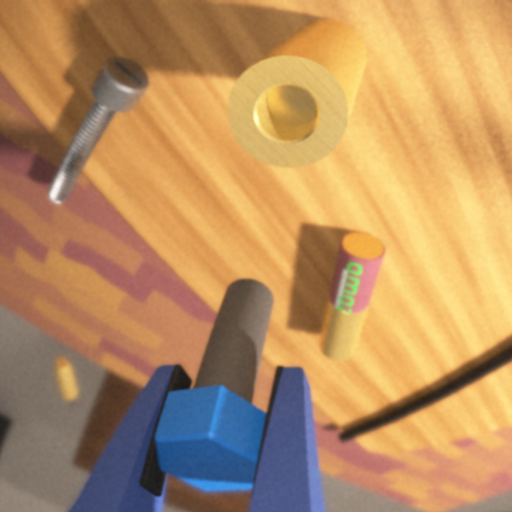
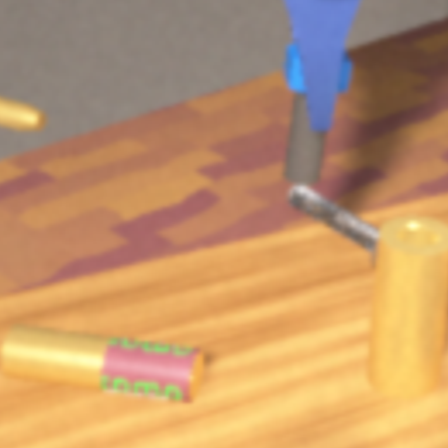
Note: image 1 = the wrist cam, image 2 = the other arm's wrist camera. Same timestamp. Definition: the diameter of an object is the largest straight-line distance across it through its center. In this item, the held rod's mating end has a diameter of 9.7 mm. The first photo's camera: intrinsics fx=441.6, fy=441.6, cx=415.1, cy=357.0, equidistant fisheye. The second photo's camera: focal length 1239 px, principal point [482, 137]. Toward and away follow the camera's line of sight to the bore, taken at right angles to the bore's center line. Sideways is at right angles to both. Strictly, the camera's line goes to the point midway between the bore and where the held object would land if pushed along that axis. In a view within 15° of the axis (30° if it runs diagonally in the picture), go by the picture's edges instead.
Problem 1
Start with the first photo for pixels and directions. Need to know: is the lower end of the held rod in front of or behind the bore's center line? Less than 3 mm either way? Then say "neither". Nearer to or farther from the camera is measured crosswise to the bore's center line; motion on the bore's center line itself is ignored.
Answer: behind
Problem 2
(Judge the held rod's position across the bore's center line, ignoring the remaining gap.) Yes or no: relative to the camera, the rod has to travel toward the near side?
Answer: Yes
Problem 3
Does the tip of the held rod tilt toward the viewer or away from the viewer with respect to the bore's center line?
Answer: away
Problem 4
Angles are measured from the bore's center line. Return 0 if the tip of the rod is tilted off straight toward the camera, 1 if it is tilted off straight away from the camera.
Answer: 1
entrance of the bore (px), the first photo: [286, 114]
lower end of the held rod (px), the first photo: [249, 298]
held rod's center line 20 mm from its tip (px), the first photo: [226, 379]
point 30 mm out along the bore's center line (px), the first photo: [231, 207]
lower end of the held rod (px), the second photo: [301, 176]
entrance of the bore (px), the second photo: [417, 235]
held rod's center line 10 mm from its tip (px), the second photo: [306, 143]
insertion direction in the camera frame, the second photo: [-0.11, 0.90, 0.42]
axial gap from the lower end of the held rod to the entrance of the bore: 12.1 mm
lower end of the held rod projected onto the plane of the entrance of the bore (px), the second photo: [299, 216]
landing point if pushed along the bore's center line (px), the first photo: [262, 258]
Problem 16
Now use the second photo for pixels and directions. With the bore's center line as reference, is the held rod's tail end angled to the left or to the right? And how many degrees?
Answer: 5° right
